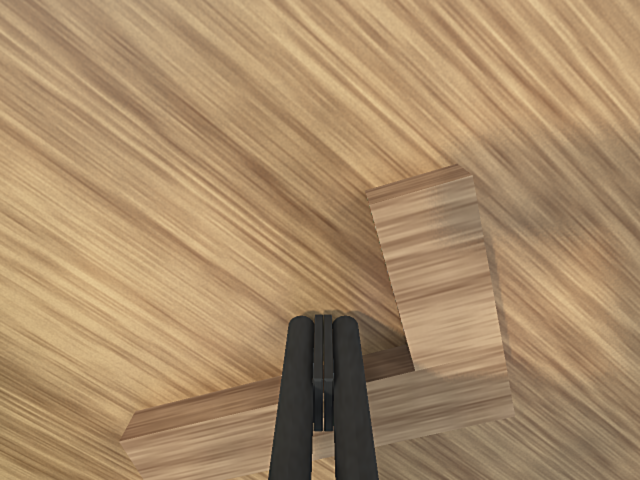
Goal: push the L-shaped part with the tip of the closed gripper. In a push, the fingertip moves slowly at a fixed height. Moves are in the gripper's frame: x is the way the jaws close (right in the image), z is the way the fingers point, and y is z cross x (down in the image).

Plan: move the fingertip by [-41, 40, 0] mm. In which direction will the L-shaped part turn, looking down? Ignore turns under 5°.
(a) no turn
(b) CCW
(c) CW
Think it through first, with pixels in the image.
The push goes from [323, 336] to [206, 433].
In the image, it goes mostly left.
The center of mass is at [346, 374].
The push's line passes above the center of mass.
Pushing left, above the center of mass, turns it counterclockwise.
Answer: b
